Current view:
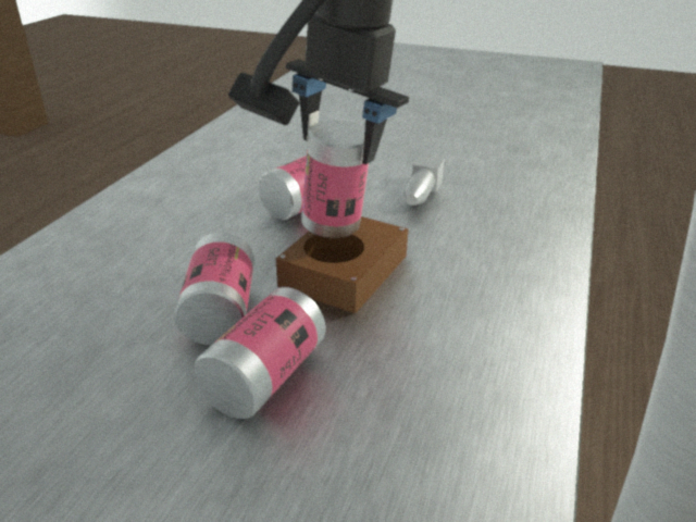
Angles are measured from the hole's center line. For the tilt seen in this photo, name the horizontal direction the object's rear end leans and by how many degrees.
Right, 6°
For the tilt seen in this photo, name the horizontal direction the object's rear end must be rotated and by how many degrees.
Left, 6°
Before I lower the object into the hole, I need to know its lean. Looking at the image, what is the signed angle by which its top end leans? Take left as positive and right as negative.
-6°
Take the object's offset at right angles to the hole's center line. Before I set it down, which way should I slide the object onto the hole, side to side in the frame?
Right
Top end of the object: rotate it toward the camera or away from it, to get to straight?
Away
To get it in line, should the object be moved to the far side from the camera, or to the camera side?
To the camera side, 24.2 mm.
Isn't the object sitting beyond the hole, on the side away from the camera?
Yes
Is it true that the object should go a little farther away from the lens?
No
